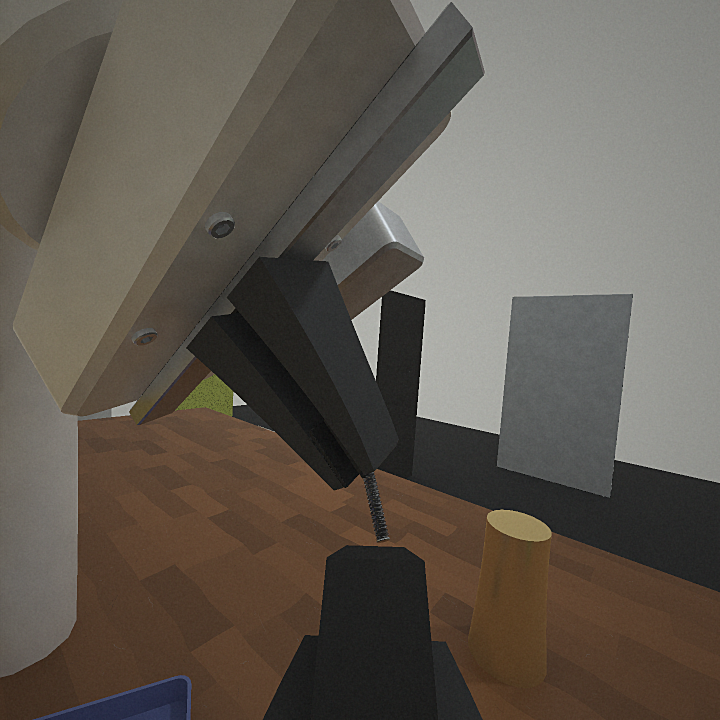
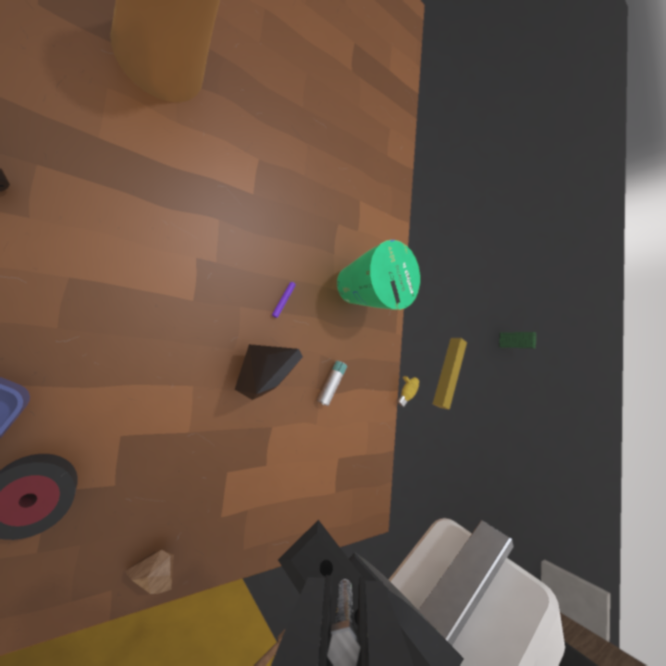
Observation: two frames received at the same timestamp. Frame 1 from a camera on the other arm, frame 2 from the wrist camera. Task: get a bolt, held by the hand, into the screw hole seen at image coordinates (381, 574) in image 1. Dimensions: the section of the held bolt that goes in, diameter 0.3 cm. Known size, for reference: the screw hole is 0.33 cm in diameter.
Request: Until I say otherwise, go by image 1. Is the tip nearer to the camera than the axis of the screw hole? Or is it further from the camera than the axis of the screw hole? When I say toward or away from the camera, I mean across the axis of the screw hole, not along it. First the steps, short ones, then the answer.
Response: Tip at [383, 541], screw hole at [381, 574]
Gap along the axis ≈ 7.5 mm
Pushed straight in, it lands at [383, 584]
Its miss has a component of 10.2 px further from the camera
Scale that way ≈ 1.6 px/mm
Offset = 10.2 / 1.6 = 6.4 mm
Final answer: further
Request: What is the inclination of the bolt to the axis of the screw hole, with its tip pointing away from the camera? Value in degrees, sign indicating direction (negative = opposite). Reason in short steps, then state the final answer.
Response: Tip at [383, 541]
10 mm back along its center line: [372, 491]
If it were straight, that would be at [383, 493]
The difference has a component of 3.8 px nearer to the camera
At about 2.09 px/mm, that's 3.8 / 2.09 = 1.8 mm
Its back end leans asin(1.8 / 10) = 10° that way, so its tip points further from the camera
Final answer: 10
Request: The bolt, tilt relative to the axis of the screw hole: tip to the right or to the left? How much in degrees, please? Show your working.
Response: Tip at [383, 541]
10 mm back along its center line: [372, 491]
If it were straight, that would be at [383, 493]
The difference has a component of 10.6 px to the left
At about 4.53 px/mm, that's 10.6 / 4.53 = 2.3 mm
Its back end leans asin(2.3 / 10) = 13° that way, so its tip points to the right
Final answer: right, 13°
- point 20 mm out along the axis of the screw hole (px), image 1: [381, 468]
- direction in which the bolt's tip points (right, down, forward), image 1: [0.20, 0.79, -0.58]
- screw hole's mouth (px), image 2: [361, 617]
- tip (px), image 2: [345, 587]
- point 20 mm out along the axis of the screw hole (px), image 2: [371, 620]
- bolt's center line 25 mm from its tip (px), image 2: [343, 644]
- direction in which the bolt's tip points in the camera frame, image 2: [0.04, 0.40, 0.92]
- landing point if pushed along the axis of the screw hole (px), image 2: [343, 588]
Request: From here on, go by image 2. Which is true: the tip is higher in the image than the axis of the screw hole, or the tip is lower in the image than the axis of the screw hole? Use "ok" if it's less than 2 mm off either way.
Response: higher
